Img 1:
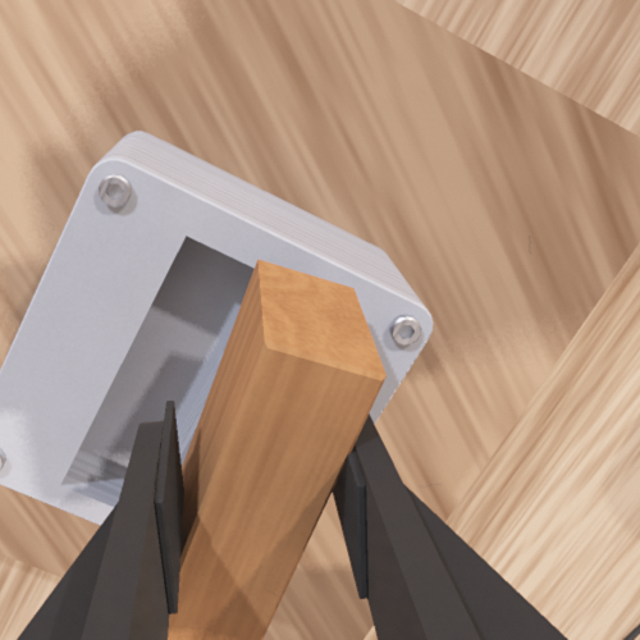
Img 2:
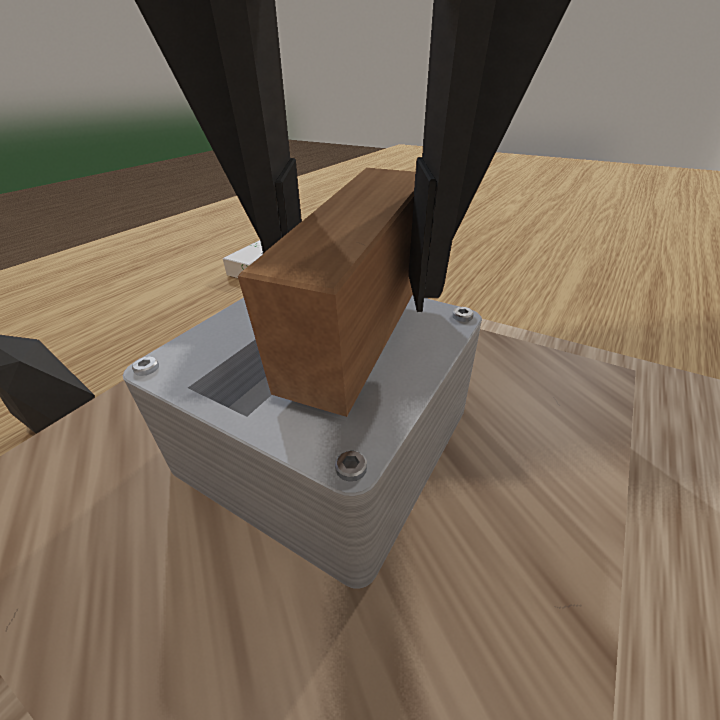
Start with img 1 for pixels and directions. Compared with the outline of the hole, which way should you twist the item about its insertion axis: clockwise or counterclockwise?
Twist it clockwise.
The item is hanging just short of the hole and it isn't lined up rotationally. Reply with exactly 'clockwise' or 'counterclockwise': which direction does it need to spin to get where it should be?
clockwise
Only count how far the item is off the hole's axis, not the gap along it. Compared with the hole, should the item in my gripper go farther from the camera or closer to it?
It should go closer to the camera.
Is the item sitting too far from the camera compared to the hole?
Yes
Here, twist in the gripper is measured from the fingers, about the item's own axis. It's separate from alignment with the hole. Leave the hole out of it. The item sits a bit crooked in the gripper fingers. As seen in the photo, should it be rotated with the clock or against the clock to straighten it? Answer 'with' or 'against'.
against
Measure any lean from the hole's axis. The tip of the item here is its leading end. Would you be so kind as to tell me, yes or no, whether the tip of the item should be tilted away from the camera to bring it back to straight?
Yes
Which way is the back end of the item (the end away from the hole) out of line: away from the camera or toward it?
Away from the camera
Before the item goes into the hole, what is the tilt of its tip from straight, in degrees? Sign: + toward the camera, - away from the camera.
+5°
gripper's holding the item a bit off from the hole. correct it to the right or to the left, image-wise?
to the left
